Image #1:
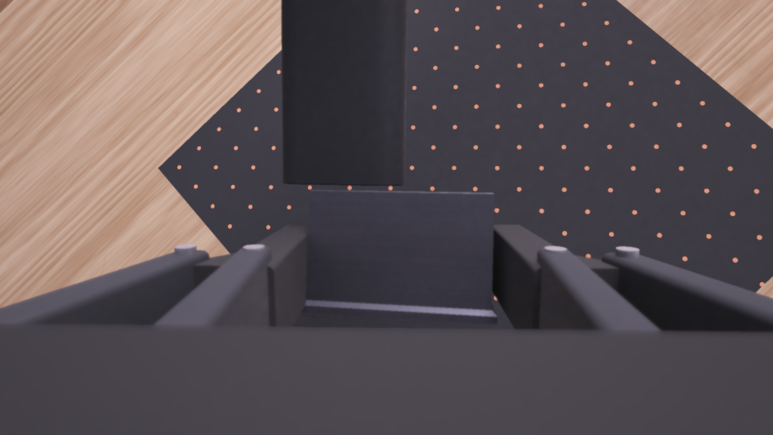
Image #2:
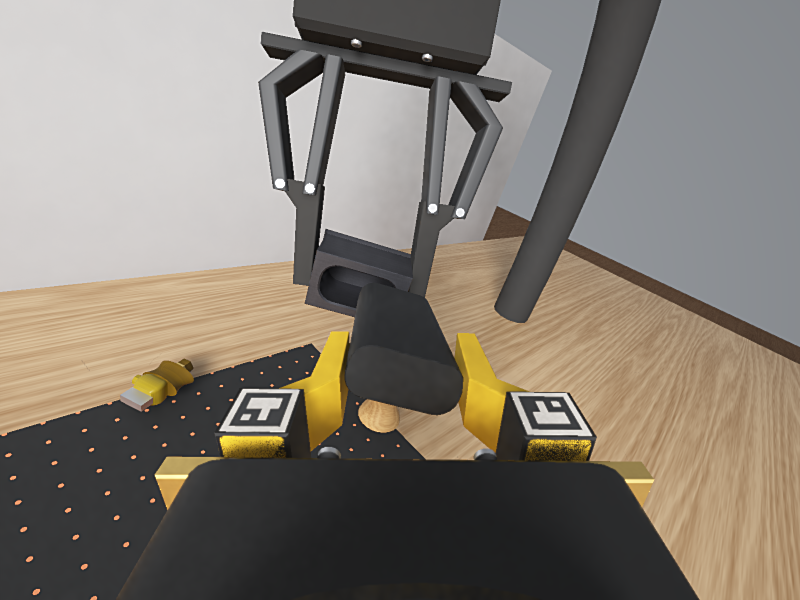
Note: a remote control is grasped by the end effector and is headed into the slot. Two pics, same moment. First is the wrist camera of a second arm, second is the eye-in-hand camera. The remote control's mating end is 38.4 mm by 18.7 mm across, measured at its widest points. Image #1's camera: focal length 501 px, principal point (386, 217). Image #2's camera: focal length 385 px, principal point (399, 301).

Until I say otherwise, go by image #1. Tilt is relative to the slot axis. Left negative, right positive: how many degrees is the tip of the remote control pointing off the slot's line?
1.8°
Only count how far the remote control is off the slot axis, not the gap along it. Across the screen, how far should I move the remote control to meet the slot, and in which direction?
19.9 mm to the right
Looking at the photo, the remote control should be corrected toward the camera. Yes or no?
Yes
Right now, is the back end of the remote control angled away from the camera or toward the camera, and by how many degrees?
Toward the camera, 10.2 degrees
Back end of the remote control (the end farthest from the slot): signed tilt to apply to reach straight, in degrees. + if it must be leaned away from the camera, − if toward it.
10.2°
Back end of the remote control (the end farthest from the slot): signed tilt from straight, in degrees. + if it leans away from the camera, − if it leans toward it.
-10.2°
